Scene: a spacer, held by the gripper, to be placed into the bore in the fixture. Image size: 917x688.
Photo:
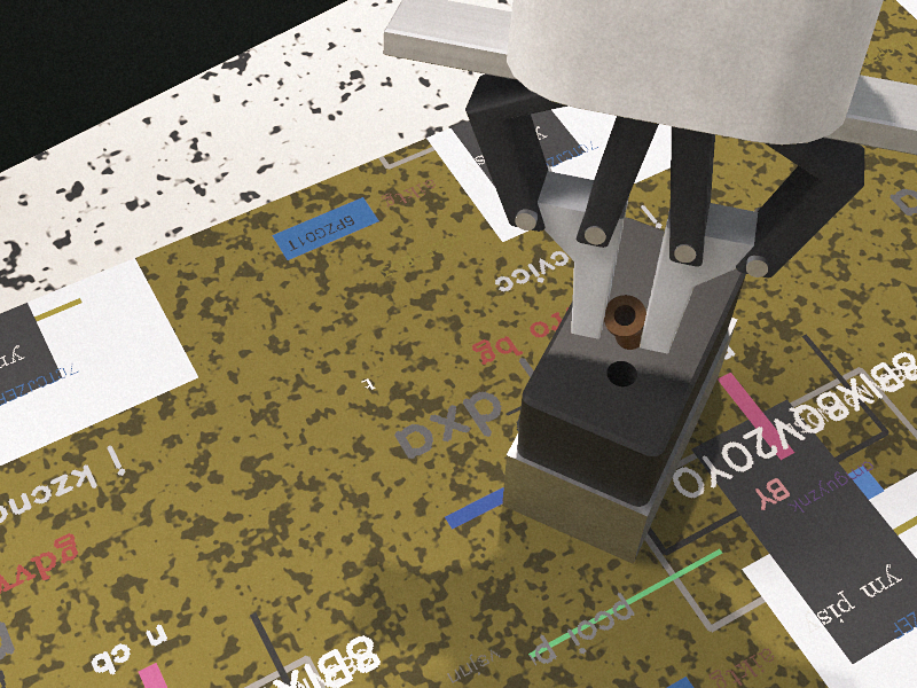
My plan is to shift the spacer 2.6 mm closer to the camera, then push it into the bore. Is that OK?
No. Tilt the spacer's top 7° right and 21° farther from the camera, pivoting on its lower end. Then make that move, and slide it straight in.
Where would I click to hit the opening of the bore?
[622, 373]
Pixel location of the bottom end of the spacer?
[630, 335]
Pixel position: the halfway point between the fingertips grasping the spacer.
[623, 326]
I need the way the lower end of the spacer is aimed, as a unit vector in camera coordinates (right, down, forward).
[0.20, 0.25, 0.95]
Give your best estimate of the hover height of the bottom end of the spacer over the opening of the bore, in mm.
13.3 mm
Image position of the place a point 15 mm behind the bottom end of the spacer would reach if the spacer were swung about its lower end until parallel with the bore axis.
[638, 298]
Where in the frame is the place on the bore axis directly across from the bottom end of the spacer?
[628, 343]
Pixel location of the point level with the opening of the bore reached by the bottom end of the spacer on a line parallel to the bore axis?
[623, 365]
